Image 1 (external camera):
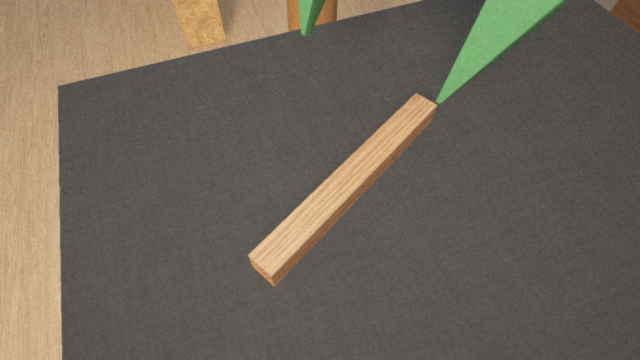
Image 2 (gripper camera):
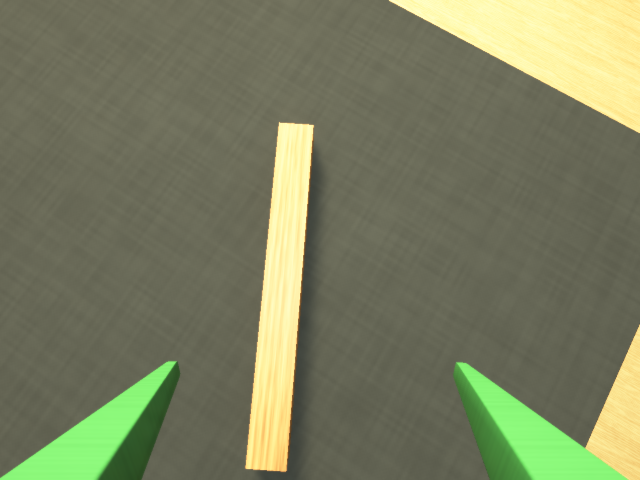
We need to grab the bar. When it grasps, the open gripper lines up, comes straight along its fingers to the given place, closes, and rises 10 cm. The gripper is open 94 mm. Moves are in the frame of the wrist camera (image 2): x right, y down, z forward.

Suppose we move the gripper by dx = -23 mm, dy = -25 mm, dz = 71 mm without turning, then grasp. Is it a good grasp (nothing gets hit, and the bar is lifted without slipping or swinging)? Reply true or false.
true

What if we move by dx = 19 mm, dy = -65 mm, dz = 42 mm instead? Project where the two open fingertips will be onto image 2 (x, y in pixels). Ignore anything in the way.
[257, 194] and [459, 195]

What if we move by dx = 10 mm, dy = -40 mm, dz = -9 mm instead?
[200, 251] and [497, 253]

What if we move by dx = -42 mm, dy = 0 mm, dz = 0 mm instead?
[54, 367] and [330, 368]
